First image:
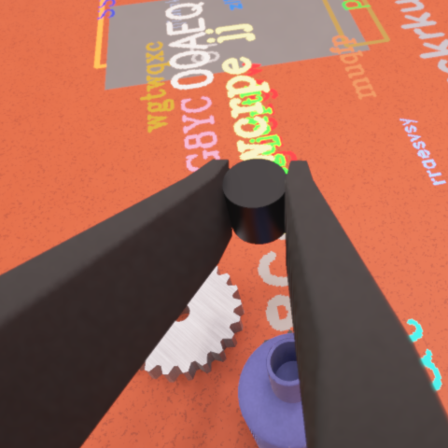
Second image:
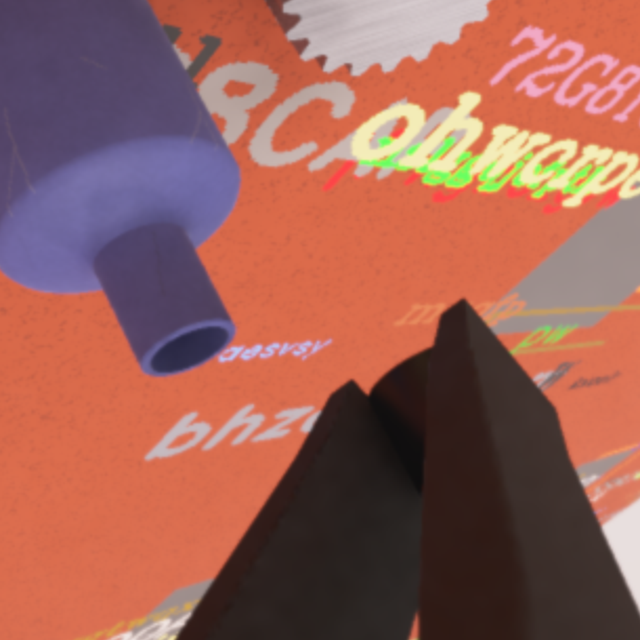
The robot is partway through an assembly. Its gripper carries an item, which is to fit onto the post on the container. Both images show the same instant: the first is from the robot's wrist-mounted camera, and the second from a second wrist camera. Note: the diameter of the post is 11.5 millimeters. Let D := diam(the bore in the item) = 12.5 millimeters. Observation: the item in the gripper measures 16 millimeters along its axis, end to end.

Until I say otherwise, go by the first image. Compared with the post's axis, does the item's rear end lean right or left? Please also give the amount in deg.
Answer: 1° right
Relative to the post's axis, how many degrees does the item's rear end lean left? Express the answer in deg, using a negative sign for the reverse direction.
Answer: -1
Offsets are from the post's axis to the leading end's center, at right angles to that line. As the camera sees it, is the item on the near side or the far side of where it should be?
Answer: the far side
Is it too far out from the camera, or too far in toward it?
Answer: Too far out from the camera, 37.2 mm.
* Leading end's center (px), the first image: (261, 220)
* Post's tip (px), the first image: (290, 360)
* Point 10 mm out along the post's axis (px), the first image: (287, 344)
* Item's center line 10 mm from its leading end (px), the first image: (257, 197)
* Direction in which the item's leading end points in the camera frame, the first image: [0.00, 0.63, 0.78]
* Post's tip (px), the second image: (190, 349)
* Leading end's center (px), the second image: (417, 371)
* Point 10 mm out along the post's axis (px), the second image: (226, 422)
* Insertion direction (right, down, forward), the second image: [-0.51, -0.80, 0.30]
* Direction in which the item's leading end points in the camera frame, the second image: [-0.50, -0.81, 0.30]
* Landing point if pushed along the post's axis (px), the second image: (396, 334)
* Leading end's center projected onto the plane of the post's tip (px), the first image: (263, 233)
